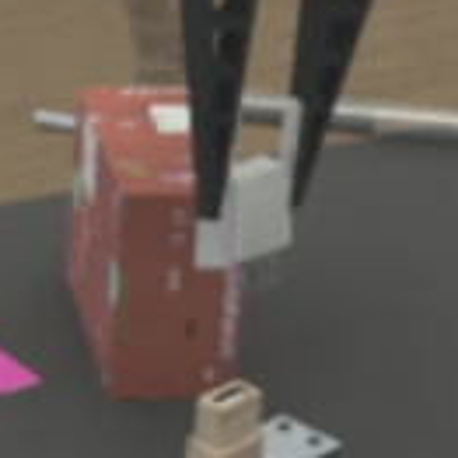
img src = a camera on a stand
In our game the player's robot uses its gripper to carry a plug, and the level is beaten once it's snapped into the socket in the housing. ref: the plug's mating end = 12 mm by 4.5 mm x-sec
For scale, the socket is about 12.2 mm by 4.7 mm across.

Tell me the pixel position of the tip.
(255, 289)
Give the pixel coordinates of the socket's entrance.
(230, 394)
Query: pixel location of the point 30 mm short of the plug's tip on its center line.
(250, 184)
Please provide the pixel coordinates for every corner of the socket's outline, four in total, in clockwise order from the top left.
(208, 398), (238, 384), (251, 390), (221, 405)
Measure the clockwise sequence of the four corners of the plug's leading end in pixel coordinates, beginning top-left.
(232, 293), (268, 279), (278, 284), (243, 298)
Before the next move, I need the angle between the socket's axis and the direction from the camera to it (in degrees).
62°
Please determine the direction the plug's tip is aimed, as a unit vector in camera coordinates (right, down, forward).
[0.11, 0.87, 0.48]
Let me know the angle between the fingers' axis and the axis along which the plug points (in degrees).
11°
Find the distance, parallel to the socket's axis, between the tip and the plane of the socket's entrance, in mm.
30.0 mm
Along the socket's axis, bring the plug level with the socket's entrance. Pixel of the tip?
(246, 388)
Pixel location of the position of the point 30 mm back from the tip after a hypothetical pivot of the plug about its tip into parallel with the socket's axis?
(265, 184)
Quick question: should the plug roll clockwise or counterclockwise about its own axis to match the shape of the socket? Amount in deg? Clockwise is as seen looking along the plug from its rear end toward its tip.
Can't tell exactly from this view: probably between 0° and 36° counterclockwise. A closer look or another angle would help.
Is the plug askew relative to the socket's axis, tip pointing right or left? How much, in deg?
right, 7°
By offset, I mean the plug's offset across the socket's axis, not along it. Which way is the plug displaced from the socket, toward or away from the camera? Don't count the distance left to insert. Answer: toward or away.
away
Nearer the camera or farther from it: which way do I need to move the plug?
Nearer the camera.
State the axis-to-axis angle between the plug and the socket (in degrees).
7°
